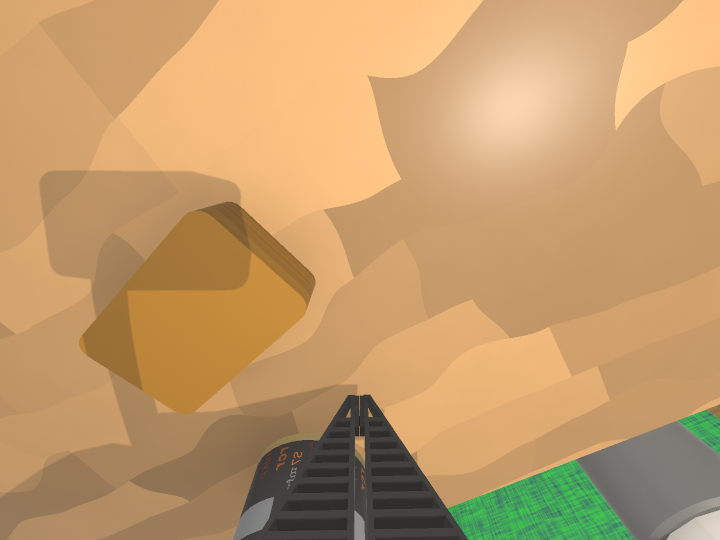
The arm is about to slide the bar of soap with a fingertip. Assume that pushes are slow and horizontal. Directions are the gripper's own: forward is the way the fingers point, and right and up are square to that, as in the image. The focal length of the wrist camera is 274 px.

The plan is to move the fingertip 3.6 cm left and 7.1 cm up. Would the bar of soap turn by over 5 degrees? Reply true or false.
true

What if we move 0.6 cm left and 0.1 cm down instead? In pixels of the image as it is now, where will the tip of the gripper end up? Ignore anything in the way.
[348, 400]

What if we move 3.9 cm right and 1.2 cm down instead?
[427, 415]

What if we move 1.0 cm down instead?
[359, 413]

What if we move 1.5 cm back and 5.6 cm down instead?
[360, 497]
